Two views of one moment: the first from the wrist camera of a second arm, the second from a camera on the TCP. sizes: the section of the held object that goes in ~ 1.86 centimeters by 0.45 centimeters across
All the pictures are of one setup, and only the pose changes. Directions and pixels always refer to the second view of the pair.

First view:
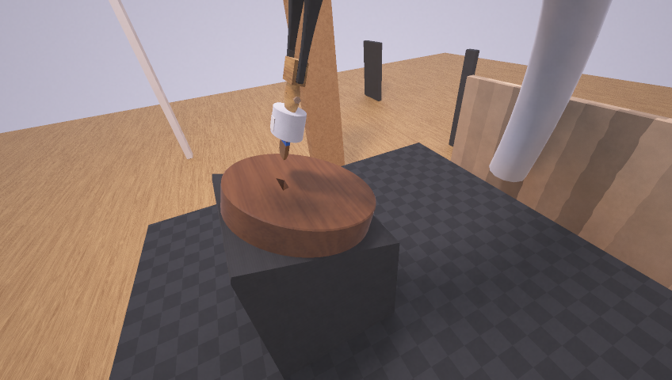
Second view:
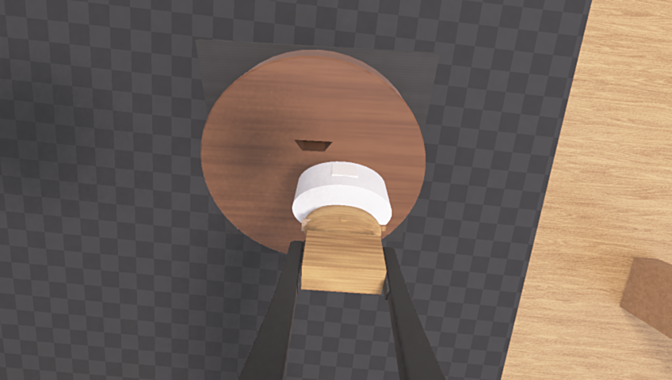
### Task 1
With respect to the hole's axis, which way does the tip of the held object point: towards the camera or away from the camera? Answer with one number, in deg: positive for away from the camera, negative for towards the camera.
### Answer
0

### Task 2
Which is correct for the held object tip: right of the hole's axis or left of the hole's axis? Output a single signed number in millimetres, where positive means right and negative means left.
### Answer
17

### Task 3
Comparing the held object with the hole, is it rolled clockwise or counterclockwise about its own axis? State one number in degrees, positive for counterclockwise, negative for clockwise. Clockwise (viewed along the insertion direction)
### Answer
-2

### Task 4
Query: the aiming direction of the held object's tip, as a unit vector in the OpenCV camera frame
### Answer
[0.01, -0.51, 0.86]

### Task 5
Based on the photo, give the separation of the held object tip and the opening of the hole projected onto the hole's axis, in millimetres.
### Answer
18 mm

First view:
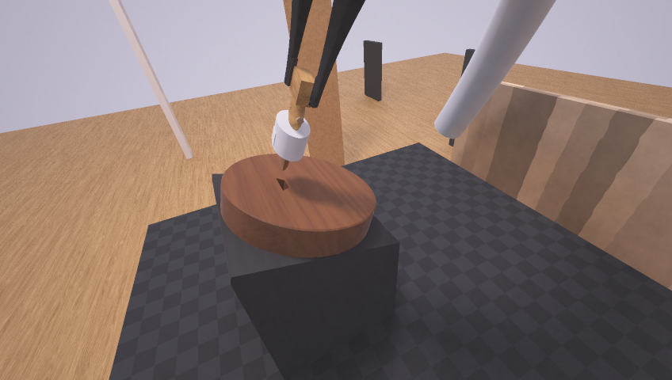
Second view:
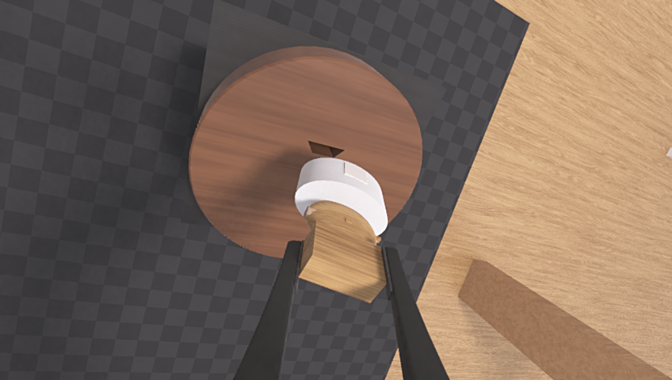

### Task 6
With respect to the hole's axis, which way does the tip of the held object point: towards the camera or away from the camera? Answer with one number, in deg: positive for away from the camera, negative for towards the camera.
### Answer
9

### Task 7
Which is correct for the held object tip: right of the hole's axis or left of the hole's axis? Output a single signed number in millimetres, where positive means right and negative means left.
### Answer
5

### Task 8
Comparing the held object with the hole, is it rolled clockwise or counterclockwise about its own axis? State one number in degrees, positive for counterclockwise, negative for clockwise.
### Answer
-6

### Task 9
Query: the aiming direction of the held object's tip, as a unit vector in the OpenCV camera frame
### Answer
[0.01, -0.51, 0.86]

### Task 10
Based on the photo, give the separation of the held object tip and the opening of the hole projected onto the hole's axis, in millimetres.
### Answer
13 mm
